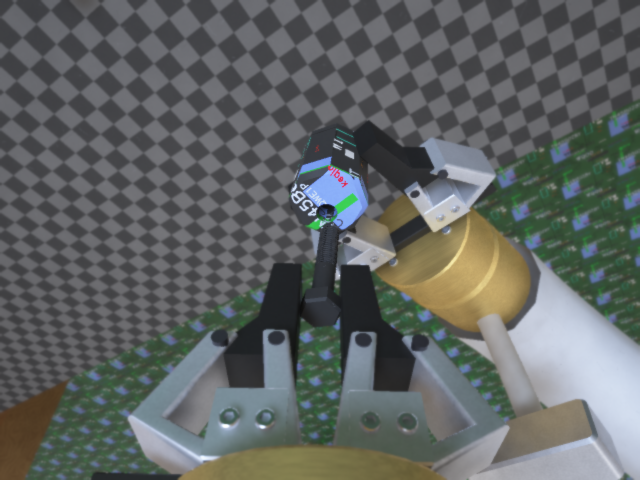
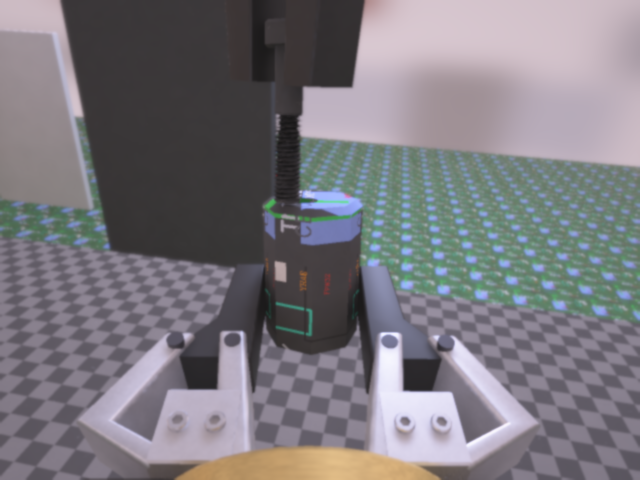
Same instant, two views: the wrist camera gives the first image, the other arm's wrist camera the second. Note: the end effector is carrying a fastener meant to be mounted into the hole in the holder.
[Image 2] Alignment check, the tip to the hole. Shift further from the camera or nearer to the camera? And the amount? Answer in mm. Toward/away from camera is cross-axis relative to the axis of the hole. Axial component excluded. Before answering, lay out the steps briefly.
Image 2: tip at x=287, y=201, hole at x=304, y=200
Image 1: tip at x=329, y=232, hole at x=326, y=213
Let g be the gap along the axis, d the offset away from image 2's camera, and s the offset to the right in image 2
s ≈ -5.1 mm
In image 2 it looks -0.3 mm out along the axis: 0.98 g + 0.22 d = -0.3
In image 1 it looks 2.3 mm across the axis (right is positive): -0.79 d + 0.62 s = 2.3
Solving: g = 1.2 mm, d = -6.9 mm
Answer: 6.9 mm further

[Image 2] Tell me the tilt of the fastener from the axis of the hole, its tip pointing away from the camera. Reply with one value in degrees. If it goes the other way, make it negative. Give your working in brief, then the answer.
If it were straight, the fastener would be seen about 77° from end-on
It's seen about 78° from end-on
Its tail end leans 78 - 77 = 1° further from the camera, so its tip points nearer to the camera
Answer: -1

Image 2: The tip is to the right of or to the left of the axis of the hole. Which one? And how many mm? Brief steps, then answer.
Tip at x=287, y=201, hole at x=304, y=200
Gap along the axis ≈ 1.3 mm
Pushed straight in, it lands at x=287, y=205
Its miss has a component of 16.8 px to the left
Scale that way ≈ 3.32 px/mm
Offset = 16.8 / 3.32 = 5.1 mm
Answer: 5.1 mm left

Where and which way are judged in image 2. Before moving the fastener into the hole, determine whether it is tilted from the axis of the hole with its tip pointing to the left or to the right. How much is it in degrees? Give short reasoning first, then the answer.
Tip at x=287, y=201
30 mm back along its center line: x=289, y=92
If it were straight, that would be at x=286, y=92
The difference has a component of 2.6 px to the right
At about 3.7 px/mm, that's 2.6 / 3.7 = 0.7 mm
Its tail end leans asin(0.7 / 30) = 1° that way, so its tip points to the left
Answer: 1° left
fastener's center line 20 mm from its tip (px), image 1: x=326, y=262
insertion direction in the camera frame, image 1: [0.10, -0.58, 0.81]
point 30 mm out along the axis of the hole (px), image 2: x=304, y=98
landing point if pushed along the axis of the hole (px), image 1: x=329, y=230

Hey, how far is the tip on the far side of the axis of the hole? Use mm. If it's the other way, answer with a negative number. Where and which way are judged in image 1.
+8.3

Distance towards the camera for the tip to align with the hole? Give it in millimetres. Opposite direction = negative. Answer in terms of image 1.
+8.3
